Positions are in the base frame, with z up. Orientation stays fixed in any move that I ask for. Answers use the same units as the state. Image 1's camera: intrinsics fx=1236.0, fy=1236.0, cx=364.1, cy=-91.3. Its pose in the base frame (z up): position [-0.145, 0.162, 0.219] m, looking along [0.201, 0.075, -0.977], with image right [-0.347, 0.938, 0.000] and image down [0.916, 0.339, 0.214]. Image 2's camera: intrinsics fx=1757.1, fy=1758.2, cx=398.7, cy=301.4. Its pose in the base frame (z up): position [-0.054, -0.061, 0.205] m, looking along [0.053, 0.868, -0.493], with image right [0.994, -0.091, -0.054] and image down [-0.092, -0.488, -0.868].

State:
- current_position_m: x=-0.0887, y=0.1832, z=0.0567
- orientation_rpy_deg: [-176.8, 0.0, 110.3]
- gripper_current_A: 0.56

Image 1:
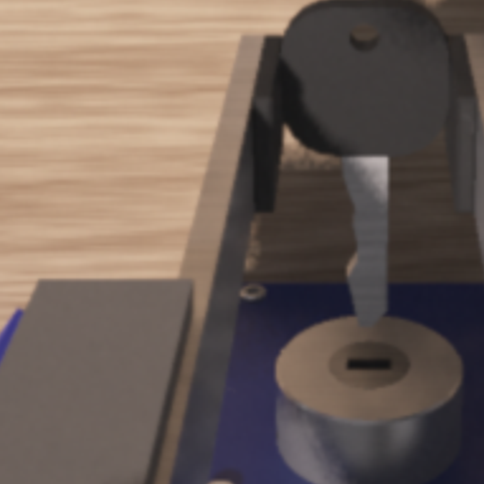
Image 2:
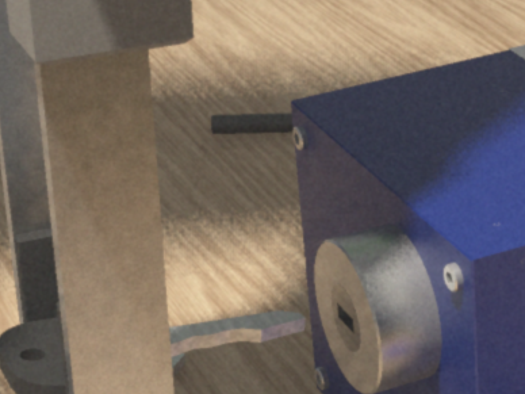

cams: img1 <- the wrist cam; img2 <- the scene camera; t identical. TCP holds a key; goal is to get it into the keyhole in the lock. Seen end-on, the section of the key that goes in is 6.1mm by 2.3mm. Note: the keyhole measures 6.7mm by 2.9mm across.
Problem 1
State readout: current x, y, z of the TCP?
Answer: x=-0.0887, y=0.1832, z=0.0567

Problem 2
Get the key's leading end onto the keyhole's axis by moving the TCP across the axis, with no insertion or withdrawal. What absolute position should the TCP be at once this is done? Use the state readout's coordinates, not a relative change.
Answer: x=-0.0889, y=0.1837, z=0.0548

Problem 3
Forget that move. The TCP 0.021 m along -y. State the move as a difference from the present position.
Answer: x=0.0000, y=-0.0210, z=0.0000
